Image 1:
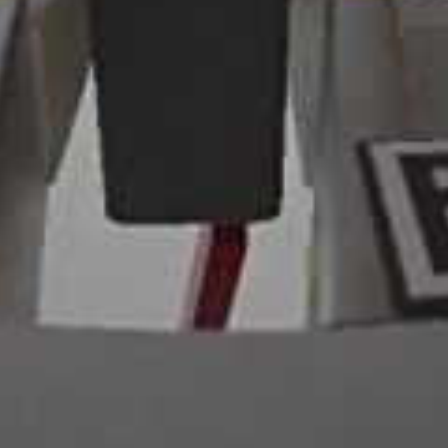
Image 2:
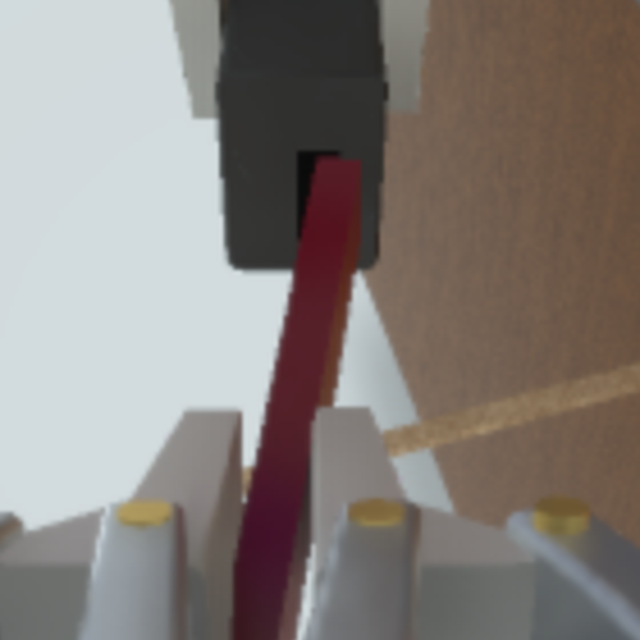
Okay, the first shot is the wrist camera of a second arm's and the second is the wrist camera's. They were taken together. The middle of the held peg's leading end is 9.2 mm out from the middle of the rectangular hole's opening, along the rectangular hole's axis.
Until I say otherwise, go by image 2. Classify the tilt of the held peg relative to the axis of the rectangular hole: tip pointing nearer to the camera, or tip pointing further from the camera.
nearer

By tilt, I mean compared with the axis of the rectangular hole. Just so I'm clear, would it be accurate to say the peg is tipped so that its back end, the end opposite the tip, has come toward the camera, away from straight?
No

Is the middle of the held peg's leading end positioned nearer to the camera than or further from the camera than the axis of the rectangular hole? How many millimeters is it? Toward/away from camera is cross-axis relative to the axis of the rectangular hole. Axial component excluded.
nearer, 5.9 mm

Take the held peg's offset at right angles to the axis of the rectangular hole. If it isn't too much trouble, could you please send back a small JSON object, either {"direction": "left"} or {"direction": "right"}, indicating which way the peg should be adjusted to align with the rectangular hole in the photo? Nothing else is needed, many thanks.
{"direction": "left"}

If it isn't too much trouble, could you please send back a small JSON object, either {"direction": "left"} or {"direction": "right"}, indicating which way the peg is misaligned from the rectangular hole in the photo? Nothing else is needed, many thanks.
{"direction": "right"}

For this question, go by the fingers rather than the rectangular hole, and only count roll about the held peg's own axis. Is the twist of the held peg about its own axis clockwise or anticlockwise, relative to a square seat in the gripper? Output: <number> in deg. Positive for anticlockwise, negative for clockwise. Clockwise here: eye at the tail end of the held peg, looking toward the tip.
+2

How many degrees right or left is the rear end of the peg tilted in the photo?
8° left.
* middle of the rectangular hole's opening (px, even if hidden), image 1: (209, 140)
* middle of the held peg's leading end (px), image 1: (229, 206)
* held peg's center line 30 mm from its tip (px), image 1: (204, 314)
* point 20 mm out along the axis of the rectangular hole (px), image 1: (210, 233)
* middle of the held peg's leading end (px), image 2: (340, 200)
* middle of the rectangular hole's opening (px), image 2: (319, 196)
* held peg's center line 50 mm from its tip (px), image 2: (286, 497)
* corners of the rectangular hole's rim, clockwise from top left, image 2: (297, 151), (341, 151), (339, 239), (298, 239)
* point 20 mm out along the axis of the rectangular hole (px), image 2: (319, 278)
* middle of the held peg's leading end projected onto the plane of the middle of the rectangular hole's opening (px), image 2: (339, 165)
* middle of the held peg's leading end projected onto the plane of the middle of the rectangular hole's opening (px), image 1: (229, 161)

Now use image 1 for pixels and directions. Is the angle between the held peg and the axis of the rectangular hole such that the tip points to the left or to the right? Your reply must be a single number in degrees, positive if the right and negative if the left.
+8
